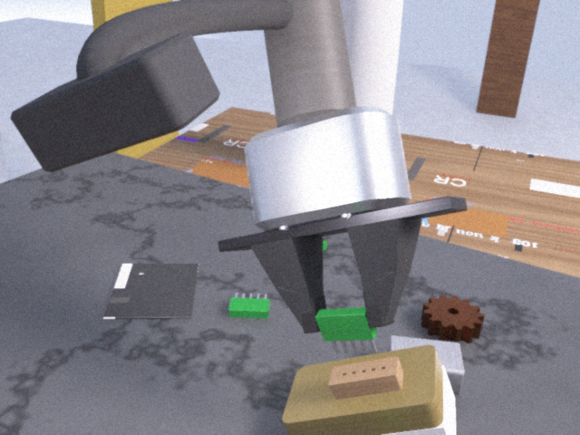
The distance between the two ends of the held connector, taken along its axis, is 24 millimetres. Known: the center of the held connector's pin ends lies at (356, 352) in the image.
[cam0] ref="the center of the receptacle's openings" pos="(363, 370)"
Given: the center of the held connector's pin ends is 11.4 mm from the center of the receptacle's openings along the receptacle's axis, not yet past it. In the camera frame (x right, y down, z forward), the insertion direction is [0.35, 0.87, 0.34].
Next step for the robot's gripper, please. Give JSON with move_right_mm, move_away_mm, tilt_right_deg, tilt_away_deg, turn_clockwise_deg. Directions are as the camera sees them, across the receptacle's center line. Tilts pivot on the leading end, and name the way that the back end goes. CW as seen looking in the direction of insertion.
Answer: {"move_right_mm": -0.1, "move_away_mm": 0.0, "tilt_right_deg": -1, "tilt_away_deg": 1, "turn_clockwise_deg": -12}
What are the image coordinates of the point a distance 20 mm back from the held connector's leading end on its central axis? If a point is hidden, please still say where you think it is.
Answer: (344, 318)
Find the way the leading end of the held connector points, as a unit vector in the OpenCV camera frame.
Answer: [0.33, 0.88, 0.35]
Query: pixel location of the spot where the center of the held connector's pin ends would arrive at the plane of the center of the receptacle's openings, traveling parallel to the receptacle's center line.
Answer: (363, 370)
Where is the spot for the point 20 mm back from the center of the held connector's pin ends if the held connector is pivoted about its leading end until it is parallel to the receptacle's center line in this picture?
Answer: (343, 319)
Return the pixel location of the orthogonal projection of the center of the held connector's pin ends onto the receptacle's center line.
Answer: (356, 352)
